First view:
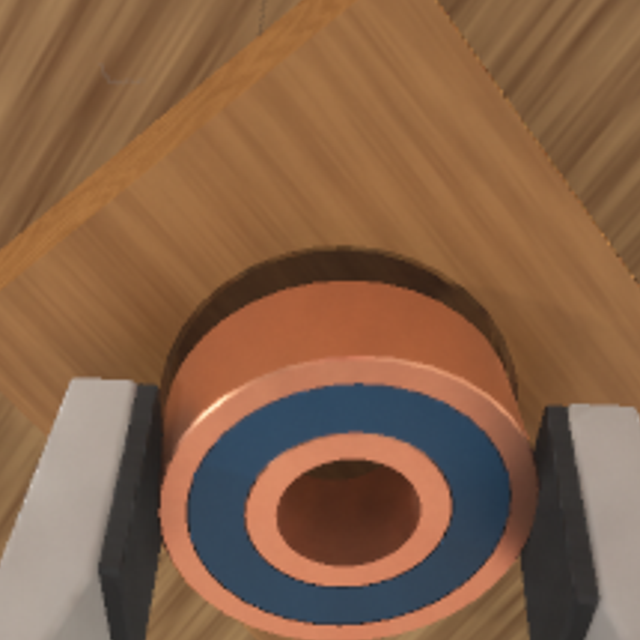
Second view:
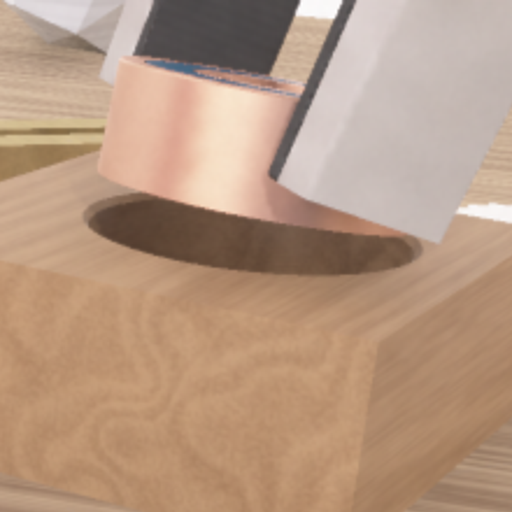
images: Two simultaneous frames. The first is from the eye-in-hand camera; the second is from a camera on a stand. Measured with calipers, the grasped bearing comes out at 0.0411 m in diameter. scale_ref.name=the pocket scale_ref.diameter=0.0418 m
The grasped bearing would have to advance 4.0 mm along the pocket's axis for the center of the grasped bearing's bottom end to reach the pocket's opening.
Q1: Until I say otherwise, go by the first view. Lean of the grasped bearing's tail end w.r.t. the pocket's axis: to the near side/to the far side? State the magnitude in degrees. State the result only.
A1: Far side, 8°

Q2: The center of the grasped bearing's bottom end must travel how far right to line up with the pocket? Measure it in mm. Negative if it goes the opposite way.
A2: 0.1

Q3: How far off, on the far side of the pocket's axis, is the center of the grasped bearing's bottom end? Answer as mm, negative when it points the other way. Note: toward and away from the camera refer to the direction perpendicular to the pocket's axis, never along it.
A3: 0.0
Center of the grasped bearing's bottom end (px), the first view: (338, 430)
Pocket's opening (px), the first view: (337, 413)
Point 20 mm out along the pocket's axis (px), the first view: (343, 510)
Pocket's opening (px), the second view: (250, 229)
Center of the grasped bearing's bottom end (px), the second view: (254, 199)
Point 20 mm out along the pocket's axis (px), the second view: (271, 72)
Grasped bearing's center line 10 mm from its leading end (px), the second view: (272, 120)
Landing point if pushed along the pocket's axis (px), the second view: (250, 229)
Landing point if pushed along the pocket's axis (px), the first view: (336, 413)
